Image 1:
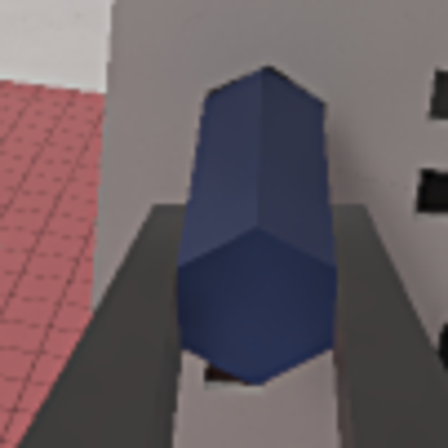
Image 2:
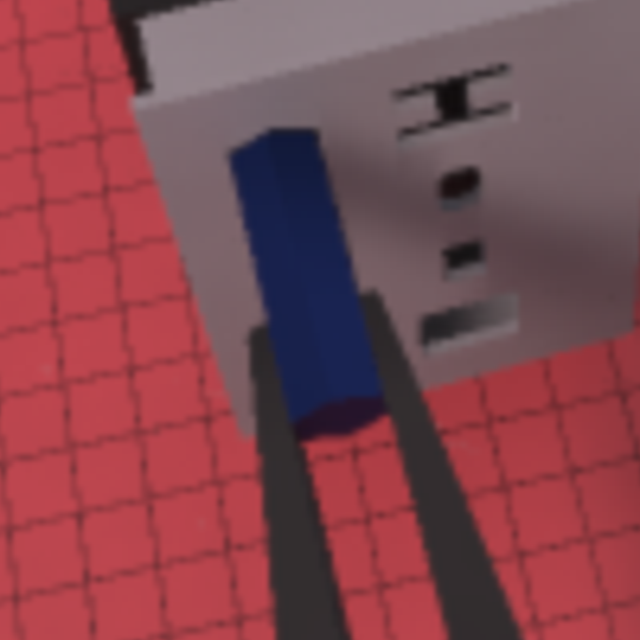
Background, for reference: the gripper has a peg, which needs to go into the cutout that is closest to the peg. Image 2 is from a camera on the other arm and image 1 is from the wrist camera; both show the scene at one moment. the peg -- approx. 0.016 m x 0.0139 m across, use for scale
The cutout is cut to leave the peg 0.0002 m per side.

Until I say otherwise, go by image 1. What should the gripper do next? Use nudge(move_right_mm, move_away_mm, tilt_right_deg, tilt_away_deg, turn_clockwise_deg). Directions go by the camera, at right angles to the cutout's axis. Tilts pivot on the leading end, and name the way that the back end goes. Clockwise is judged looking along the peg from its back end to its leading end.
nudge(0.0, -0.1, 0, 0, 6)
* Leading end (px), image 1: [262, 131]
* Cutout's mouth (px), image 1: [262, 130]
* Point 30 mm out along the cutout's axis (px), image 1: [259, 238]
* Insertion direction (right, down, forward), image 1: [0.00, -0.25, 0.97]
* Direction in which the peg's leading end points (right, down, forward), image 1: [0.00, -0.25, 0.97]
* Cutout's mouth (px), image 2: [275, 153]
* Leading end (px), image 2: [276, 154]
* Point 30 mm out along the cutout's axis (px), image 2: [319, 326]
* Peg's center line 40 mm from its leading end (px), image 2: [334, 389]
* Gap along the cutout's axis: 0.2 mm
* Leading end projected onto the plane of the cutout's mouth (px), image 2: [275, 153]
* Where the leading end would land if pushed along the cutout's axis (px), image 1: [262, 131]
